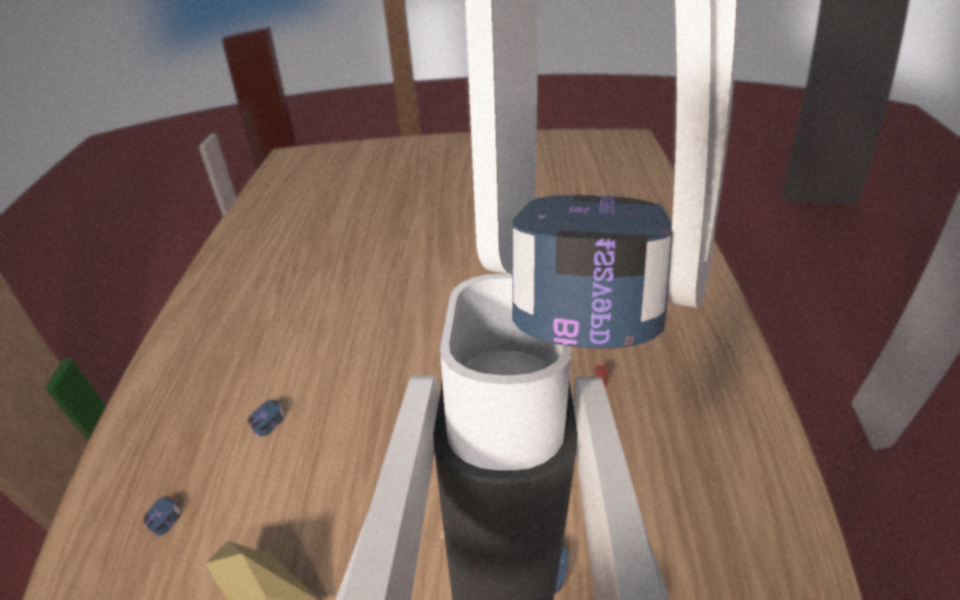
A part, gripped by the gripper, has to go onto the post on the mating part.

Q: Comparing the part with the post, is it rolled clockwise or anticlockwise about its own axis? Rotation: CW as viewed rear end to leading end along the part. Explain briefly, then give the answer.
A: Across its leading end, its midline runs from [521, 296] to [660, 305]
Matched to the post, that would run from [520, 301] to [658, 300]
So it's rolled about 11° clockwise
So: clockwise
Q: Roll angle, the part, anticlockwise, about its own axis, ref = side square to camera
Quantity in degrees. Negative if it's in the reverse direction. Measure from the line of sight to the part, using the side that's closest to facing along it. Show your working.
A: Across its leading end, its midline runs from [521, 296] to [660, 305]
Square to the camera, that would run from [521, 297] to [660, 304]
So it's rolled about 1° clockwise
So: -1
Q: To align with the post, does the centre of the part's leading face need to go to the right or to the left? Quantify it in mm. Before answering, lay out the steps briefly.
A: Leading end at [591, 300], post at [506, 319]
Gap along the axis ≈ 4.1 mm
Pushed straight on, it lands at [589, 320]
Its miss has a component of 83.2 px to the right
Scale that way ≈ 5.34 px/mm
Offset = 83.2 / 5.34 = 15.6 mm
So: left, 15.6 mm
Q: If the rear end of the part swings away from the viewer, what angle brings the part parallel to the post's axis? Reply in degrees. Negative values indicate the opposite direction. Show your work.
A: Leading end at [591, 300]
10 mm back along its center line: [593, 248]
If it were straight, that would be at [595, 250]
The difference has a component of 3.6 px away from the viewer
At about 2.26 px/mm, that's 3.6 / 2.26 = 1.6 mm
Its rear end leans asin(1.6 / 10) = 9° that way, so its leading end points toward the viewer
So: -9
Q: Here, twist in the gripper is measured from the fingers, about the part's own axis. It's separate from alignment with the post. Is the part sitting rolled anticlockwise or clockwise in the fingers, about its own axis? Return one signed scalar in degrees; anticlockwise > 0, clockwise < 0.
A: 20
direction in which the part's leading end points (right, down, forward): [0.02, 0.94, 0.34]
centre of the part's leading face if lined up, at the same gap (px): [506, 300]
